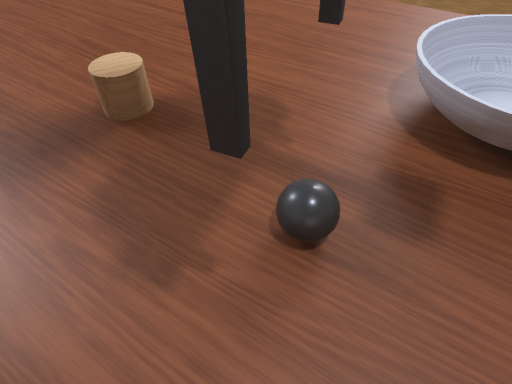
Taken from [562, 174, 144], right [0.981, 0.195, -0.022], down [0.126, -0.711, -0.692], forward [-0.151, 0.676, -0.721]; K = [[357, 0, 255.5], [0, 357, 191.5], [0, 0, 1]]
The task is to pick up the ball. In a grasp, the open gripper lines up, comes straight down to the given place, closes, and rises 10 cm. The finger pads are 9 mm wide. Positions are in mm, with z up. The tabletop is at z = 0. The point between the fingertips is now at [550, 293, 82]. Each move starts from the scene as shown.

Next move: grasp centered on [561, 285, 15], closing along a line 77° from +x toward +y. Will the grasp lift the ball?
Yes.

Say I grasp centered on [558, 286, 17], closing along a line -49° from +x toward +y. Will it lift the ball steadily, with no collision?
Yes.

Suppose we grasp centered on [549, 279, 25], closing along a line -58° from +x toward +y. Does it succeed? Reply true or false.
false

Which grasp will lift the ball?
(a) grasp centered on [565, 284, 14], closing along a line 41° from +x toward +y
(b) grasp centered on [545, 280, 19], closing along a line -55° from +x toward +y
(a)
